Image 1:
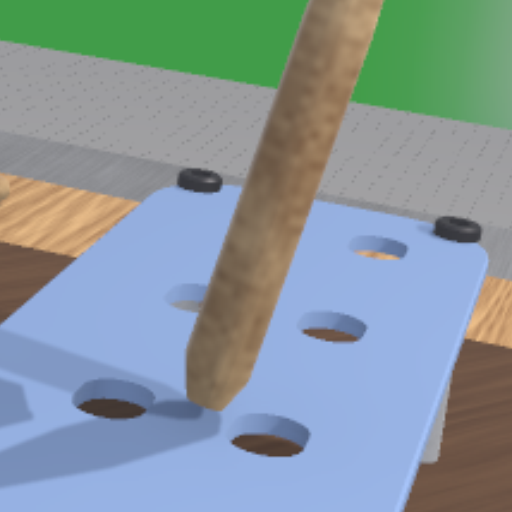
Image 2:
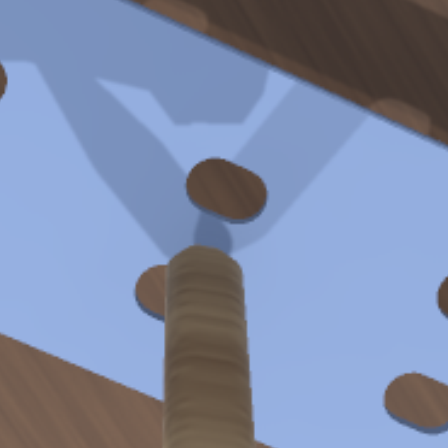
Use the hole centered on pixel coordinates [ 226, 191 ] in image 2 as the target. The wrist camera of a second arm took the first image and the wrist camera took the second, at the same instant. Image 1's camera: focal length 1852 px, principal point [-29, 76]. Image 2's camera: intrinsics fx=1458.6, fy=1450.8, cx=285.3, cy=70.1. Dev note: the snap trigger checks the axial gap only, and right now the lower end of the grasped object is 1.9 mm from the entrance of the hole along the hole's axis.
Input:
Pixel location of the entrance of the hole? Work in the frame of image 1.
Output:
[113, 398]
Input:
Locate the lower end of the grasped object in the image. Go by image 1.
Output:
[205, 398]
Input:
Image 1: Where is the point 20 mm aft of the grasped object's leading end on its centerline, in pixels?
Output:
[267, 223]
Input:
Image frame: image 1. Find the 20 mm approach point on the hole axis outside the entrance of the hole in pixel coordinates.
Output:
[135, 219]
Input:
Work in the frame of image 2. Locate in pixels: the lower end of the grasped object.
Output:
[204, 259]
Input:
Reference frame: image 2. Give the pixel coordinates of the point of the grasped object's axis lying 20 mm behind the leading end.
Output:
[206, 341]
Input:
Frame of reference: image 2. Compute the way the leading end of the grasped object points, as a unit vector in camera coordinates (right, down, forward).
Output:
[-0.06, -0.40, 0.91]
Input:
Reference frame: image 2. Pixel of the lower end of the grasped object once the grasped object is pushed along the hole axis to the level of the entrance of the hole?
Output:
[204, 254]
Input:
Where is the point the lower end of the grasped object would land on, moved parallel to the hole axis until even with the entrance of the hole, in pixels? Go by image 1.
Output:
[202, 415]
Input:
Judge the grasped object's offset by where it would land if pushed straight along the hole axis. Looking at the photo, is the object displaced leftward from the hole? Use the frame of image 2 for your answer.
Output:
Yes
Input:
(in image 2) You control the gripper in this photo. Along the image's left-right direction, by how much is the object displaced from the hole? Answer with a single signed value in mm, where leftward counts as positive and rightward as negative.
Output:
+3.1 mm
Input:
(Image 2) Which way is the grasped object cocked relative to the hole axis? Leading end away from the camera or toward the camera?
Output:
Toward
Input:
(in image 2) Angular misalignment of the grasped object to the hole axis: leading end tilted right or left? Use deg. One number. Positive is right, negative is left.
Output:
-1
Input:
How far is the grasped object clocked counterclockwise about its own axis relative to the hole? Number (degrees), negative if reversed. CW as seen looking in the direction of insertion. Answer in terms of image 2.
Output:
+13
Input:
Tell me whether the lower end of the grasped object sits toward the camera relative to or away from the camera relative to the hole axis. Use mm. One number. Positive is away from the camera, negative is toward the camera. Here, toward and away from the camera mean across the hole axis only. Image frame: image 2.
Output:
+9.2
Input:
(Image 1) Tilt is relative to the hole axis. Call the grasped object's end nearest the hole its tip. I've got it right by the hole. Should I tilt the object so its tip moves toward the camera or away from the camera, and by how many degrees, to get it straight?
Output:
Tip away from the camera, 4°
